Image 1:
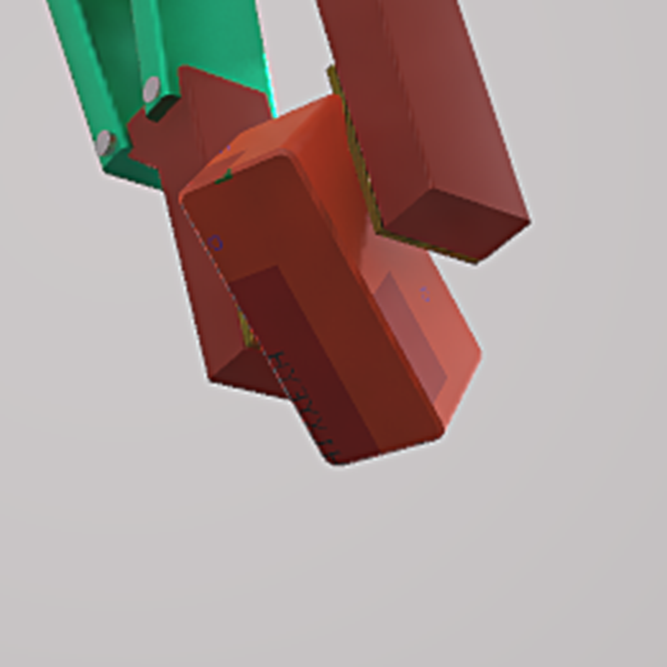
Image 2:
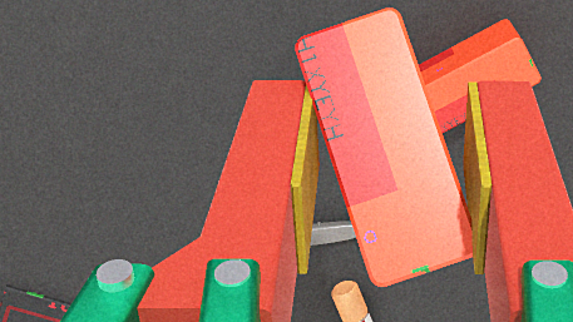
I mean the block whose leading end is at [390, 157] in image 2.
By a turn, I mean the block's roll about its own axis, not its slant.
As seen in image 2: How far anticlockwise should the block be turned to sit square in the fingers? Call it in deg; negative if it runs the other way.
-19
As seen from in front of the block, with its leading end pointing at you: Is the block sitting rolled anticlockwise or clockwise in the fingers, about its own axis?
clockwise
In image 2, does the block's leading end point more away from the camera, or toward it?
away
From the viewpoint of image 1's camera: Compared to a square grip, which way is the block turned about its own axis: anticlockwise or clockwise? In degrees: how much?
clockwise, 19 degrees
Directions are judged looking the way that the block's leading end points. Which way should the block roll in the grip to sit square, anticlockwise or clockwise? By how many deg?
clockwise, 19 degrees
